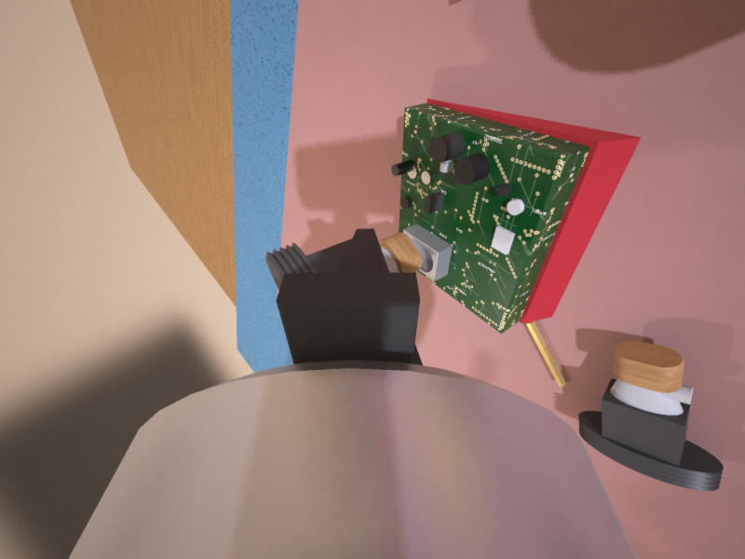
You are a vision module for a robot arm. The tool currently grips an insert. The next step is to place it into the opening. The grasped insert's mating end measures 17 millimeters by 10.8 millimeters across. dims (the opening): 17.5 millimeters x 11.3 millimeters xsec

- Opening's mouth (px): (417,255)
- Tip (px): (409,251)
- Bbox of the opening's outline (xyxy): [403, 238, 433, 272]
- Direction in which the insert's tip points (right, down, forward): [0.82, -0.37, 0.44]
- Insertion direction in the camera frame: [0.81, -0.39, 0.44]
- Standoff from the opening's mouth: 5.6 mm
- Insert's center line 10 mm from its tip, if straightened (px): (388,260)
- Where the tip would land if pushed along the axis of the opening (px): (420,246)
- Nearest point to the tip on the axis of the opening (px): (407,260)

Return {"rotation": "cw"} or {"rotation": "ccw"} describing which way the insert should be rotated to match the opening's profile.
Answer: {"rotation": "ccw"}

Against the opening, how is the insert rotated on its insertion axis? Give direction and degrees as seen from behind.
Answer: Clockwise 24°

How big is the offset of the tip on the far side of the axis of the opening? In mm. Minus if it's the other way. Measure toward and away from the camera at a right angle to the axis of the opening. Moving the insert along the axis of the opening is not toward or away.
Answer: -4.0

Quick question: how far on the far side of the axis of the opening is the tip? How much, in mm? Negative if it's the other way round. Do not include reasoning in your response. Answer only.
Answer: -4.0

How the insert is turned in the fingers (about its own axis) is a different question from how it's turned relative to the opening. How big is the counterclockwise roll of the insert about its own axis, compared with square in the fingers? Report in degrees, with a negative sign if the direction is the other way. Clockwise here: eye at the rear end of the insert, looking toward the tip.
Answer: -24

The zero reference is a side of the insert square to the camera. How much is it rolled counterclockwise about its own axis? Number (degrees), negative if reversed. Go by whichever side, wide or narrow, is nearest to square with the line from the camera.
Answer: +23
